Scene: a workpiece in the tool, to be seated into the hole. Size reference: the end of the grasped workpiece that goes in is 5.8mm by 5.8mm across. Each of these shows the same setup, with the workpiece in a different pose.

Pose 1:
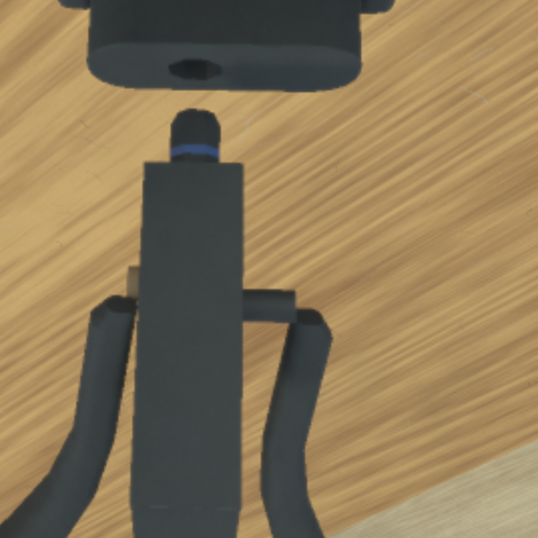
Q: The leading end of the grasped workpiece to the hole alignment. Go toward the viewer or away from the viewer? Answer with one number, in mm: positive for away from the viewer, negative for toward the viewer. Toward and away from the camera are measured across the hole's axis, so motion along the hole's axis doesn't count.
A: 0.0
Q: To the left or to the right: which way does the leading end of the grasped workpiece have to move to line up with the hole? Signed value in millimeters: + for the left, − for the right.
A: 0.2
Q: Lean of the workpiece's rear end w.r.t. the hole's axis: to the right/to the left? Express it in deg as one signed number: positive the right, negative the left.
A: 0

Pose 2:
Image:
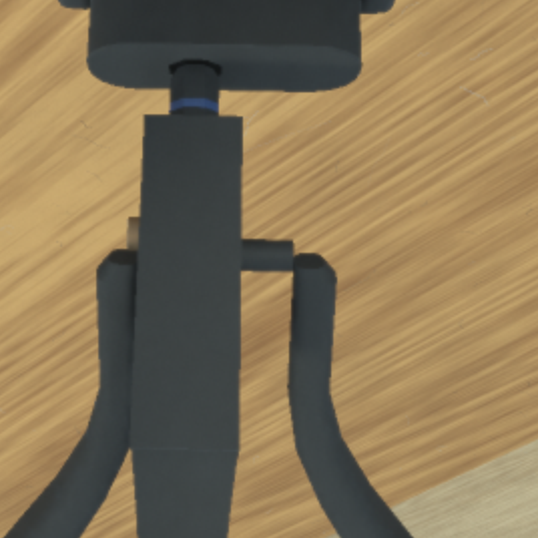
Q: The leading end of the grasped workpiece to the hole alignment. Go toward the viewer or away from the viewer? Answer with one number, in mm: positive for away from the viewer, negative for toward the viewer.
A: 0.0
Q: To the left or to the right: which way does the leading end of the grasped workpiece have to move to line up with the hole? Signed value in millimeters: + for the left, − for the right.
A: 0.0
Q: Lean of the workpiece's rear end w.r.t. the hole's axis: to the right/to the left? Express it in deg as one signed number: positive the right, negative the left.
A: 0
